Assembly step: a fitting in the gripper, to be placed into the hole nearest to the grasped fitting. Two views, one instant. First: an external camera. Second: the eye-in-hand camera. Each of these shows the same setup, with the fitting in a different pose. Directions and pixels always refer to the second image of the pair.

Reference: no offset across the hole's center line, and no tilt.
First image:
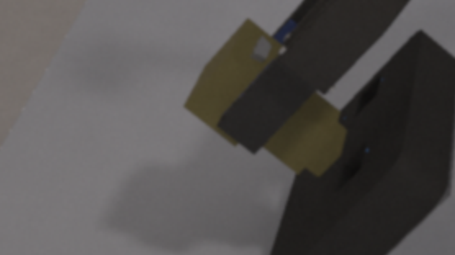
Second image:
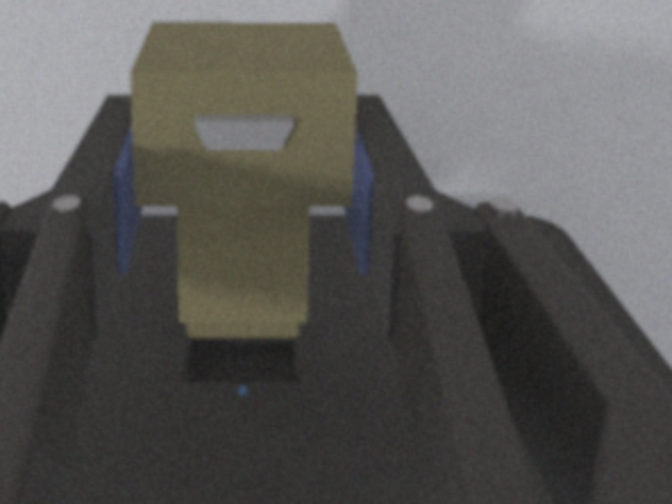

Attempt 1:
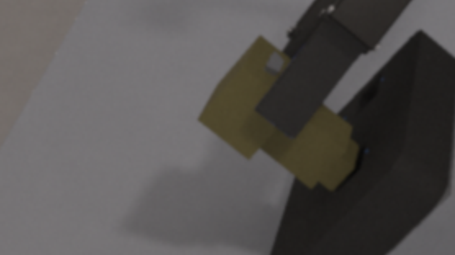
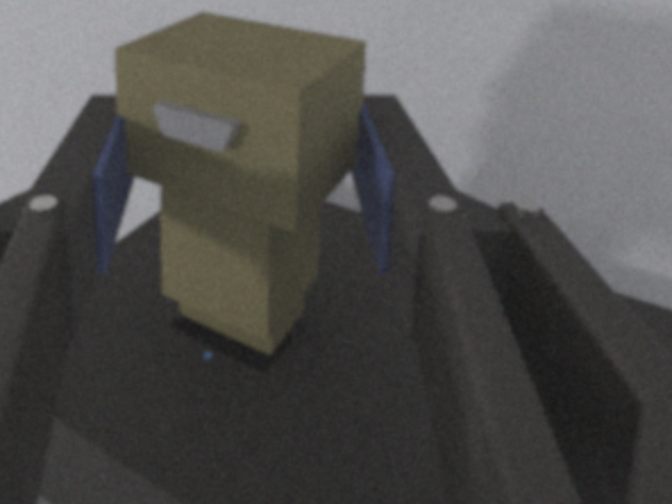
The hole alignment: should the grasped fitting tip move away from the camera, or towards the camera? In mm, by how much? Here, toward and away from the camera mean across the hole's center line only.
2 mm towards
